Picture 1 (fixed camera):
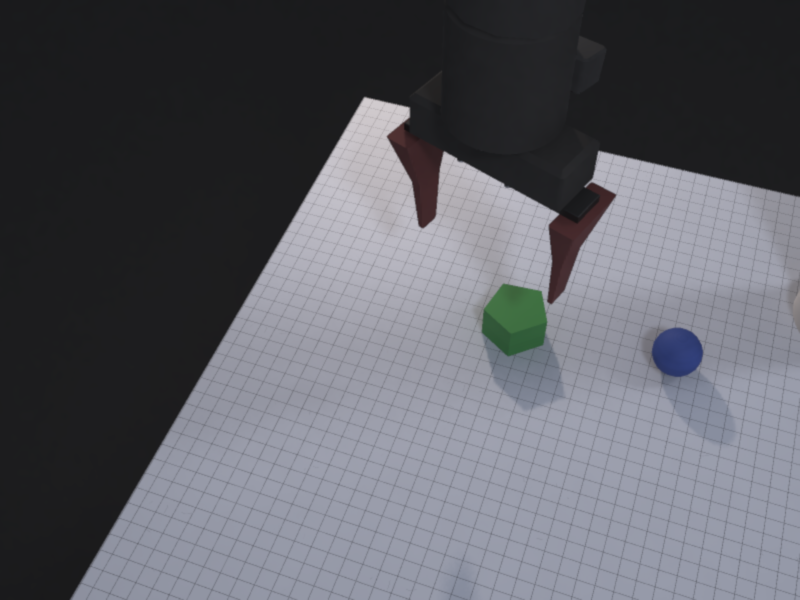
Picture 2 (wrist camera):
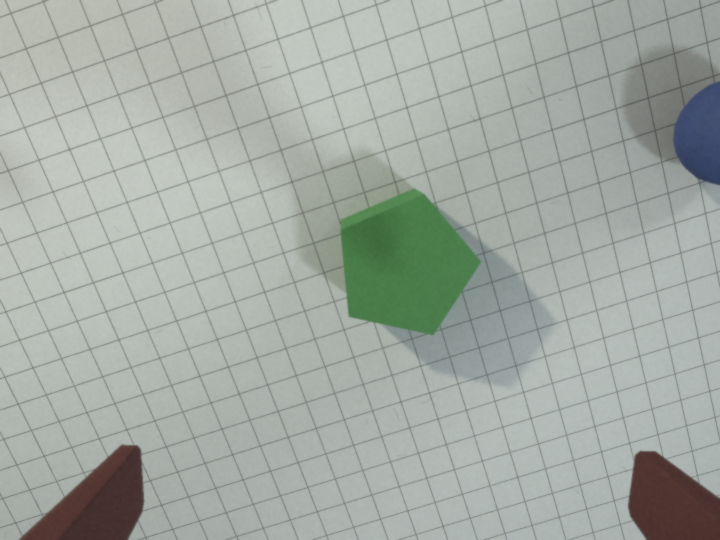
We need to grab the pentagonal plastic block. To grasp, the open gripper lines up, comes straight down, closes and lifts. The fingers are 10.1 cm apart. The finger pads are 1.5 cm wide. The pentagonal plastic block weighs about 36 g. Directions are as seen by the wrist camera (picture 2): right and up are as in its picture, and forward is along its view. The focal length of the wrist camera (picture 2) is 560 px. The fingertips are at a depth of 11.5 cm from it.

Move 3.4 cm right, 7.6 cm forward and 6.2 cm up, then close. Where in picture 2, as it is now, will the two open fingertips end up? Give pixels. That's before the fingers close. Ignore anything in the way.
(328, 212) and (622, 218)

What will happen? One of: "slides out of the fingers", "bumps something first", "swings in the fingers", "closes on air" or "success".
success

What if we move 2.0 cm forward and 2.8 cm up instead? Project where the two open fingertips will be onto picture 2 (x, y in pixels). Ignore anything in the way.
(175, 326) and (591, 333)

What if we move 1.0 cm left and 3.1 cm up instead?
(95, 325) and (585, 334)

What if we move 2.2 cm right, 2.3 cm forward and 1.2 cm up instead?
(268, 394) and (674, 400)
